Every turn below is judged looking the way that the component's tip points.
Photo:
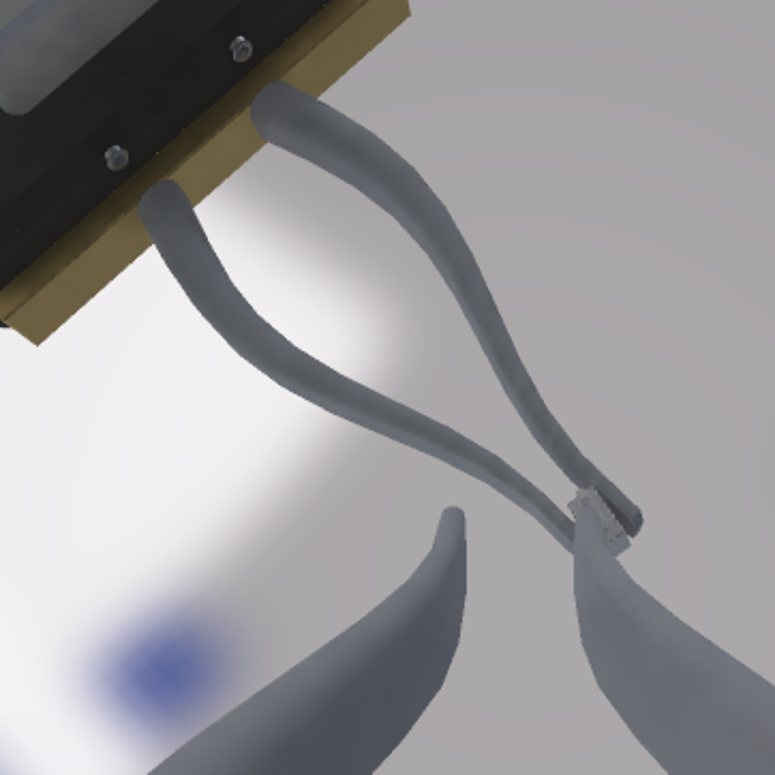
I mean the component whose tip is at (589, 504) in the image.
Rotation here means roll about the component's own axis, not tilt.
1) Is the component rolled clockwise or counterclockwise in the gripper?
Counterclockwise
